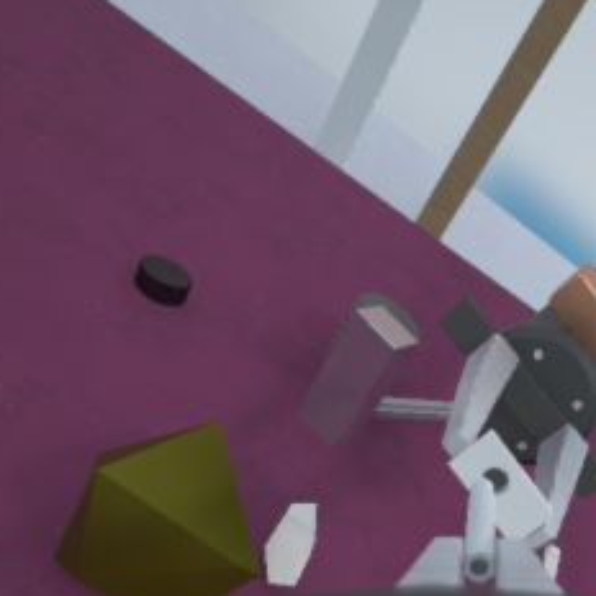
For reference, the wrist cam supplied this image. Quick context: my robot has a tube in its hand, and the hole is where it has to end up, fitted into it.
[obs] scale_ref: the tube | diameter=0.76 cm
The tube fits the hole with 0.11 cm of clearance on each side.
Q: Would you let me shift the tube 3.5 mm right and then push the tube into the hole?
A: No. Swing the tube's back end 9° up in the image, pivoting on its tip. Then make that move, and push it straight in.
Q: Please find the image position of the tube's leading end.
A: (482, 489)
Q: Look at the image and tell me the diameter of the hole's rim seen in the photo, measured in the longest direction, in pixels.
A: 27 px
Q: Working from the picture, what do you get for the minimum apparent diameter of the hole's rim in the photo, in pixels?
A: 27 px
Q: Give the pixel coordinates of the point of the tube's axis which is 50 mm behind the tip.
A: (480, 543)
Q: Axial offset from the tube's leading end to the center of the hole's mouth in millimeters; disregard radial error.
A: Unclear when looking along the axis: about 4 to 28 mm. A side view would settle it.
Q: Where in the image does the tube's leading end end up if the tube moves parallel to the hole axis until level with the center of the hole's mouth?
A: (484, 481)
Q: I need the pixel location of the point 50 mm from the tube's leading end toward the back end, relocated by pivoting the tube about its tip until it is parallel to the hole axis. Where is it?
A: (473, 511)
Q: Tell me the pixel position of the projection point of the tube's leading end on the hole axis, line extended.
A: (492, 489)
